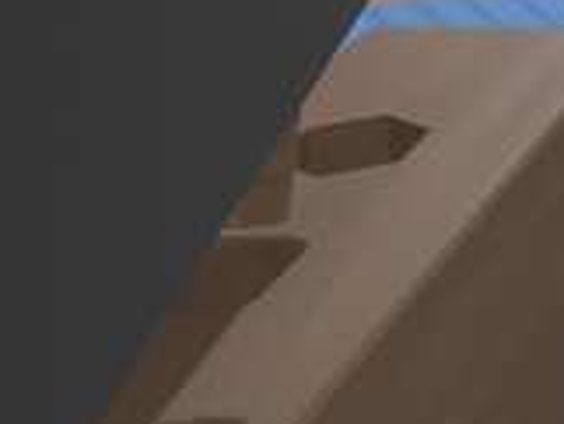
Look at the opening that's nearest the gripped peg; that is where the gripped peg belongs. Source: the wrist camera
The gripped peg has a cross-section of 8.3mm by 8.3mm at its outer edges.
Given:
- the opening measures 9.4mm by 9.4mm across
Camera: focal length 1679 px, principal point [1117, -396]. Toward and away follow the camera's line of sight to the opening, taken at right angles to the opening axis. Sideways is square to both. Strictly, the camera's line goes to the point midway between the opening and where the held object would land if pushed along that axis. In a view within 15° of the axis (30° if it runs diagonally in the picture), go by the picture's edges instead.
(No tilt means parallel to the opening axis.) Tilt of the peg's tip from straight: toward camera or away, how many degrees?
Toward, 20.8°

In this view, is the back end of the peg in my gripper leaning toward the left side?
No
